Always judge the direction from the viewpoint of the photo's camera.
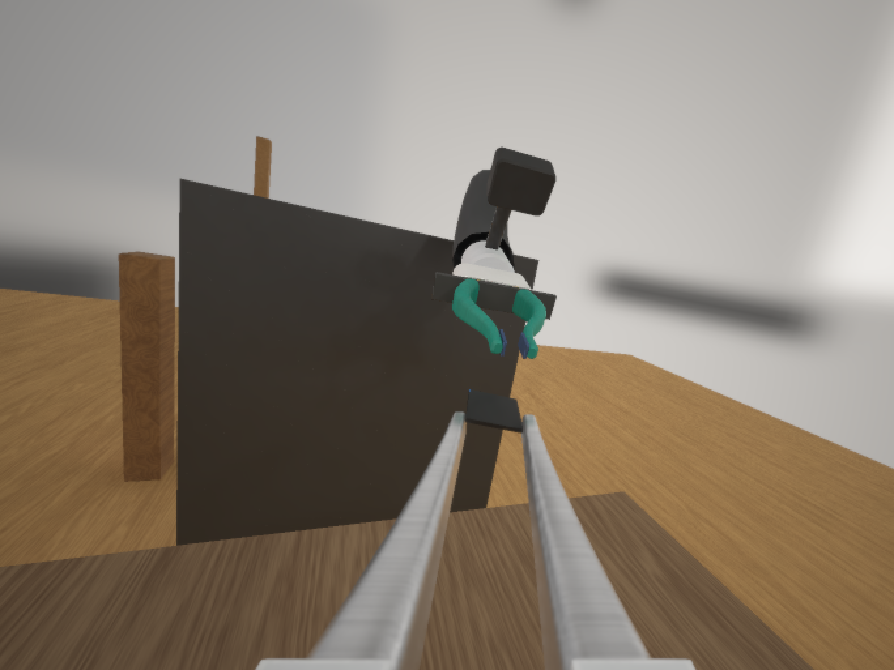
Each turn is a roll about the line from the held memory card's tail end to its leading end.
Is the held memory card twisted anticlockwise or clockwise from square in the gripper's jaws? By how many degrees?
Clockwise, 12°
